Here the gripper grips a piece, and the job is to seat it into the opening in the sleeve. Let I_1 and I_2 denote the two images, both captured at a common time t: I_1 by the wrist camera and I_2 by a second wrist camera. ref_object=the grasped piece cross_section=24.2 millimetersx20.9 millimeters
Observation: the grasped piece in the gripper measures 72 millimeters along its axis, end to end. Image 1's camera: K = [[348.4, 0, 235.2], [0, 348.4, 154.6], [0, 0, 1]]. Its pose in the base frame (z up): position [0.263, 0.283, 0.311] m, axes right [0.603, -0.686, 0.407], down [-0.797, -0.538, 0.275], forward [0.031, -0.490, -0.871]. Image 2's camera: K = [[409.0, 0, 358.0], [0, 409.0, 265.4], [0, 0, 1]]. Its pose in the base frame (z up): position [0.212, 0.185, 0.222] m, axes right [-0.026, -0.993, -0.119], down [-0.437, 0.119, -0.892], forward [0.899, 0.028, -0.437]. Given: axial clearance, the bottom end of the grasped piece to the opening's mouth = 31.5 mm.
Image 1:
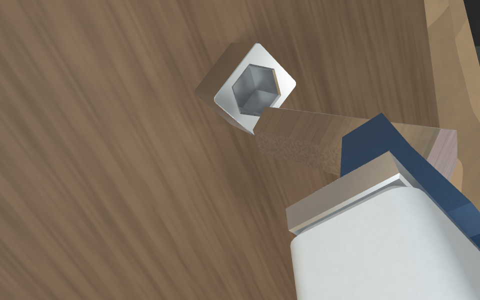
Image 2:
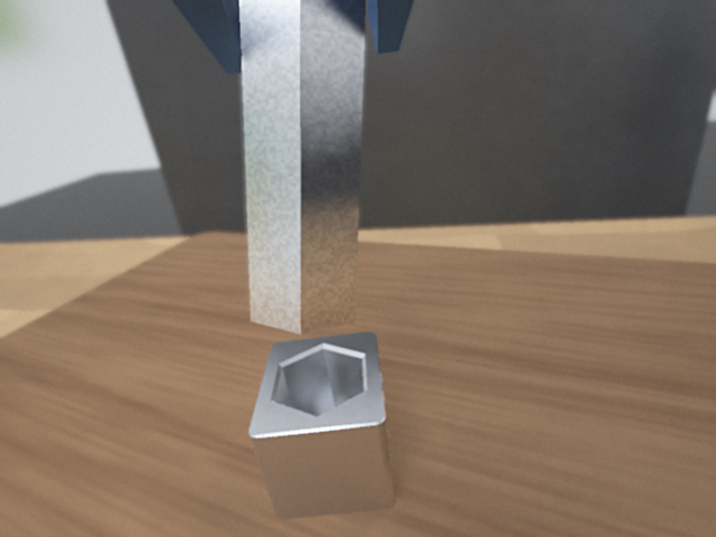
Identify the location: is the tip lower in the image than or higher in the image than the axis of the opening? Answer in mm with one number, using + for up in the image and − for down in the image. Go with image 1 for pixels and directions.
-15.7
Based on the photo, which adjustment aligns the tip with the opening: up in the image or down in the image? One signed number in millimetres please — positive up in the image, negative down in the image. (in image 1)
15.7
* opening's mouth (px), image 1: [257, 91]
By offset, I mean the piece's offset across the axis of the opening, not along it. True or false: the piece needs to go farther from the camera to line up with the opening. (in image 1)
True
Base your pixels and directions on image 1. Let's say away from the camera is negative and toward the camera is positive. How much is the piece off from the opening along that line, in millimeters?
+3.0 mm
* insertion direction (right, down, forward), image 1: [-0.41, -0.27, 0.87]
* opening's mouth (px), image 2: [320, 376]
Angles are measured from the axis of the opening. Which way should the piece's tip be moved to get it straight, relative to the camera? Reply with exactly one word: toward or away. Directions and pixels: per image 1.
away
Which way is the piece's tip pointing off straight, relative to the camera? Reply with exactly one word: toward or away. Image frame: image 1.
toward
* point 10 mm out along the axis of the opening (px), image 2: [314, 347]
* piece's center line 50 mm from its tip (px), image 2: [306, 57]
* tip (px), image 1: [272, 130]
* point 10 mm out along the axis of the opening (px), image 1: [266, 93]
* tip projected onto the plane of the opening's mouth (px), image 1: [243, 118]
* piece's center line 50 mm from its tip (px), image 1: [373, 150]
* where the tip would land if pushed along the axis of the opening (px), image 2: [328, 417]
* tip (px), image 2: [305, 311]
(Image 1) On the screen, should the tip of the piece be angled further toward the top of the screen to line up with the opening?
Yes
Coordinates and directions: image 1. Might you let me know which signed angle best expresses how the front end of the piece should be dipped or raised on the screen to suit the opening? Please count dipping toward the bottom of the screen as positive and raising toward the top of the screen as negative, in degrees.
-7°
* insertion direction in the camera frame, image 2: [0.12, 0.89, 0.44]
